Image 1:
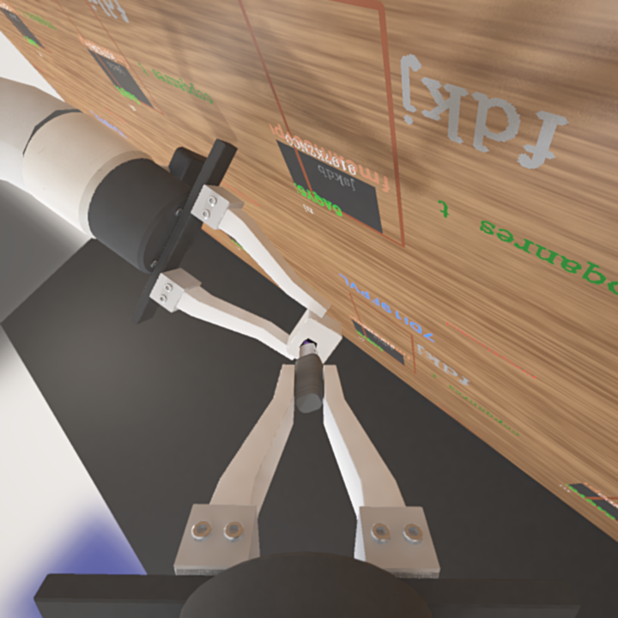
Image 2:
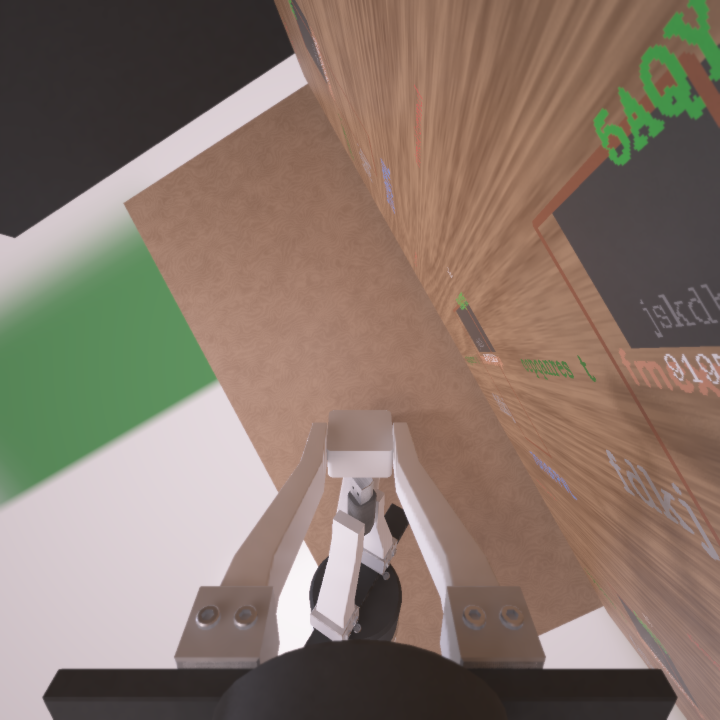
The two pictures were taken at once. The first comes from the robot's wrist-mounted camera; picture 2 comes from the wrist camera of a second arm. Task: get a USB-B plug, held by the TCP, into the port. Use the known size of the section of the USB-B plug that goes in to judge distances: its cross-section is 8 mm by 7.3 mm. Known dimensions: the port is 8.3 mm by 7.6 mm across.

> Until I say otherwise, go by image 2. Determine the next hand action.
Swing the USB-B plug's rear end 4° nearer to the camera, pivoting on its leading end. Turn it 34° anticlockwise, as seen from its rear end. Move the USB-B plug 3.3 mm to the left and 1.1 mm further from the camera. Then guide it straight in.
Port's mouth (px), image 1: (309, 345)
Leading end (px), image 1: (309, 350)
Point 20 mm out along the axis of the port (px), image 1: (306, 364)
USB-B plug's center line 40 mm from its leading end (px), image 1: (308, 400)
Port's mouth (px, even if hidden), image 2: (355, 459)
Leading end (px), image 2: (363, 479)
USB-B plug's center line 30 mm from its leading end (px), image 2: (361, 515)
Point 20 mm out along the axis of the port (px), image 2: (355, 489)
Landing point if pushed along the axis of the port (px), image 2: (363, 461)
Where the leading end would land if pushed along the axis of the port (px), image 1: (310, 340)
